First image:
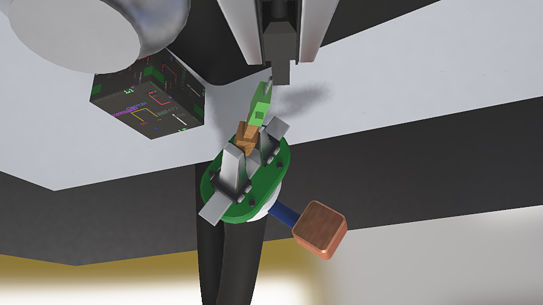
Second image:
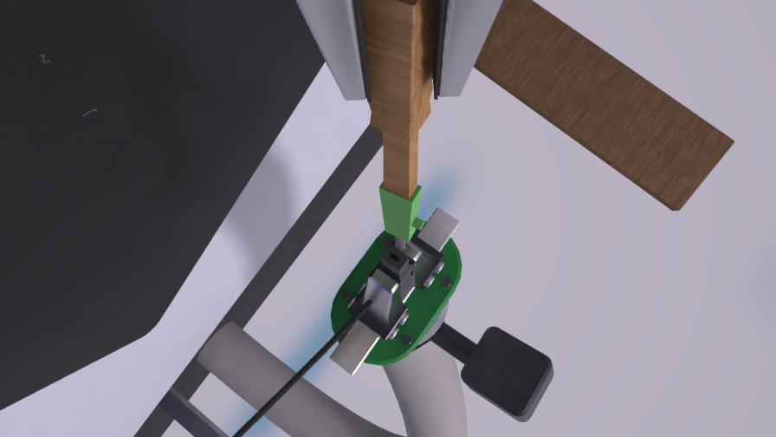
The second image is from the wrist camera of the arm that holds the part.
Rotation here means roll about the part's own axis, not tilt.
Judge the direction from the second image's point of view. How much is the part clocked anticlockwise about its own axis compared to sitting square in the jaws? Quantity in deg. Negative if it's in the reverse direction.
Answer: -30
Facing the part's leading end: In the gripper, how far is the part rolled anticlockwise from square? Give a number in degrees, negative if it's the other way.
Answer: 30
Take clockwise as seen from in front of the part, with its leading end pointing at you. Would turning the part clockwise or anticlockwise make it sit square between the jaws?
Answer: Clockwise
